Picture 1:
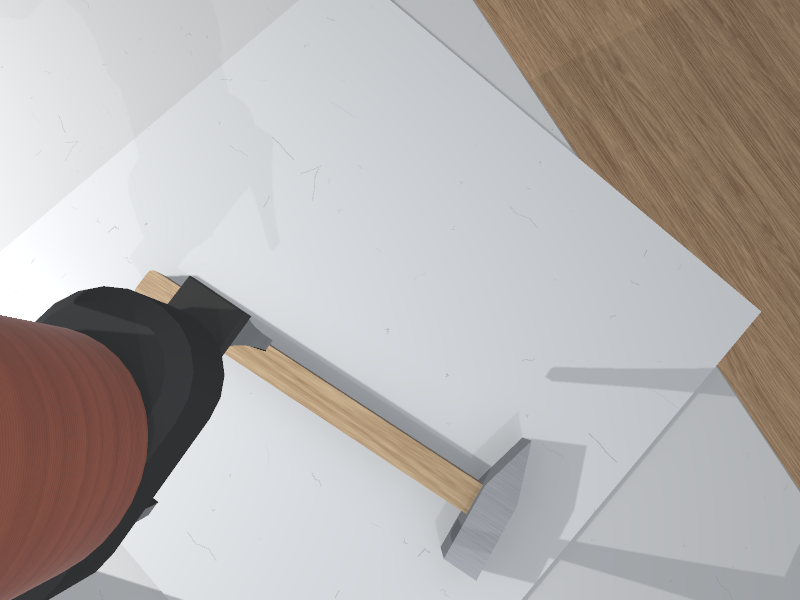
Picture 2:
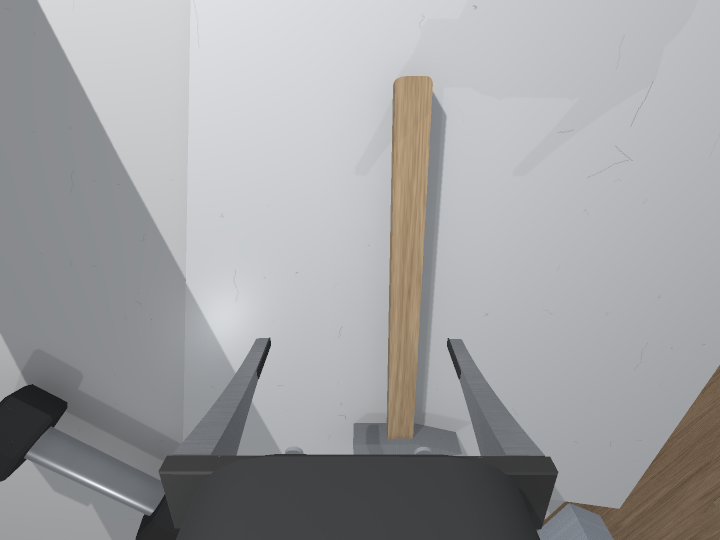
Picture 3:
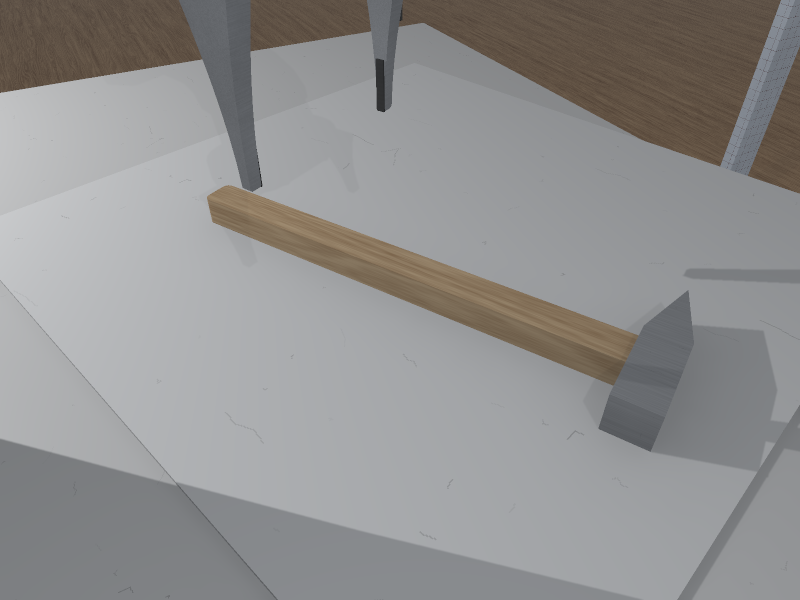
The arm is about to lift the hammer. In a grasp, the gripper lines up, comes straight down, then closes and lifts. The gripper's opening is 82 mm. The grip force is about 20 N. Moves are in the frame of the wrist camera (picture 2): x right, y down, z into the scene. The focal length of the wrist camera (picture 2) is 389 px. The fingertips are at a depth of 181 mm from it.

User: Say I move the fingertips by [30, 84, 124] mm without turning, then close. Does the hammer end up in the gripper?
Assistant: Yes

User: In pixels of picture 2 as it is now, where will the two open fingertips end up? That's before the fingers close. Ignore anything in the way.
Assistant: [345, 420] and [450, 420]

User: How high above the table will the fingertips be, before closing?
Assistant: 10 mm

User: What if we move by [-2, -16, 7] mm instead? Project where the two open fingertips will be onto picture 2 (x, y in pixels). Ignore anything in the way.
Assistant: [269, 305] and [439, 306]

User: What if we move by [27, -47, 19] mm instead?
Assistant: [332, 243] and [492, 244]

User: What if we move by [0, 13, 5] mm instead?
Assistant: [273, 367] and [444, 367]

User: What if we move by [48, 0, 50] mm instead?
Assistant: [370, 325] and [508, 326]

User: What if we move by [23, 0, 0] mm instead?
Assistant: [320, 341] and [496, 341]

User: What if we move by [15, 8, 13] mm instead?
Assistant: [307, 352] and [472, 353]

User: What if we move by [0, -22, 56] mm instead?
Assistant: [292, 287] and [426, 288]
